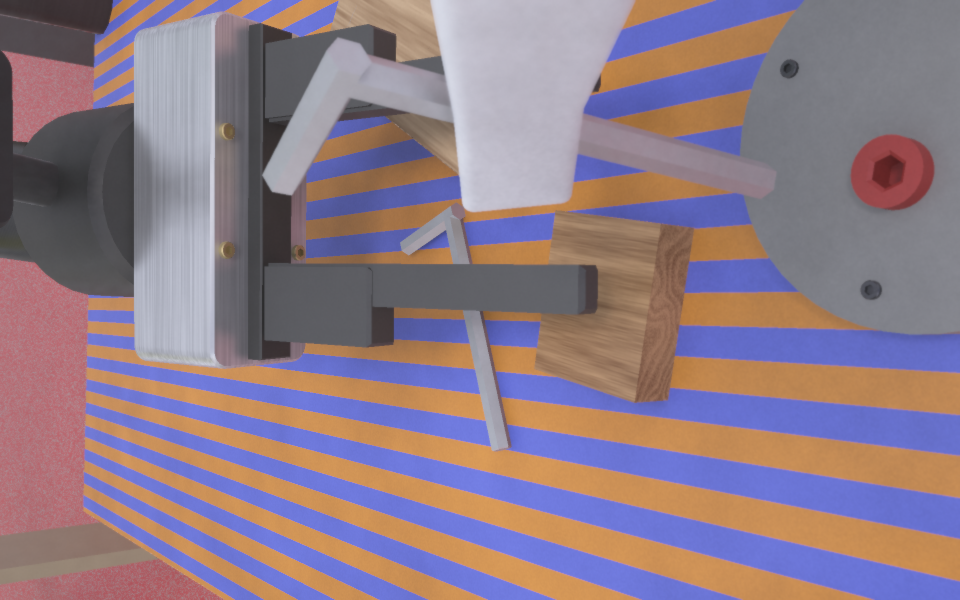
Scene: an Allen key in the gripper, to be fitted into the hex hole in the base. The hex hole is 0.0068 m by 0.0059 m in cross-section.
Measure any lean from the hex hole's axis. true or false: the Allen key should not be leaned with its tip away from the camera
false

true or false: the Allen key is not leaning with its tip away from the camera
true

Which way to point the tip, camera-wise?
Away from the camera.

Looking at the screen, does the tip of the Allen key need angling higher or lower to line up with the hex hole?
Higher

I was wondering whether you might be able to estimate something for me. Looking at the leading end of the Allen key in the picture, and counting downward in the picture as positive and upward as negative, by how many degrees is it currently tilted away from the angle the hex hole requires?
+2°

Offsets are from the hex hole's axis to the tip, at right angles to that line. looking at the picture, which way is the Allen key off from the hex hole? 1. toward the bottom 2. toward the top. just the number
1

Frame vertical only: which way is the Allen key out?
Toward the bottom

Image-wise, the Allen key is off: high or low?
Low

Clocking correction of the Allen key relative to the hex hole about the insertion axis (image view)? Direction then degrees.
CW 3 deg

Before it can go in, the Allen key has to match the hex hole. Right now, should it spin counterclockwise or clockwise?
clockwise

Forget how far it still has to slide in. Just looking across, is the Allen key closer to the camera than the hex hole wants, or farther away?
farther away

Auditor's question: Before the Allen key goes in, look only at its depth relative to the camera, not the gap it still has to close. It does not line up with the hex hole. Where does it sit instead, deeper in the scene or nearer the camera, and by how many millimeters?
Deeper in the scene, 6 mm

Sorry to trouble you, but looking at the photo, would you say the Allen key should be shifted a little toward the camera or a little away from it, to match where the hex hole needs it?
toward
